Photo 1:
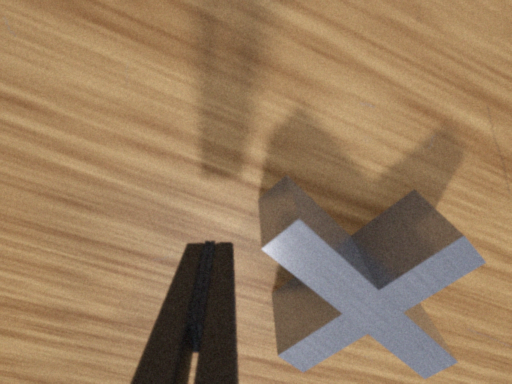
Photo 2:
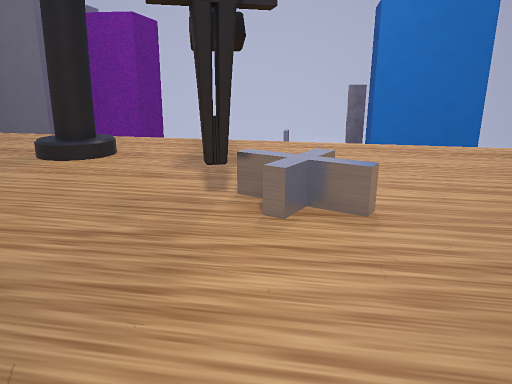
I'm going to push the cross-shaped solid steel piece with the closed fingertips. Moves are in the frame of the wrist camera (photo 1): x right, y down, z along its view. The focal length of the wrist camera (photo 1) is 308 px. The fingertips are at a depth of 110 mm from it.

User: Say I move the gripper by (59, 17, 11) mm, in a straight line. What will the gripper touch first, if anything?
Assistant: The cross-shaped solid steel piece

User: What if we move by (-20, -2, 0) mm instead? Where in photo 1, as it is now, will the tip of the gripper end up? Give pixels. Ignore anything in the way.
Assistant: (154, 247)
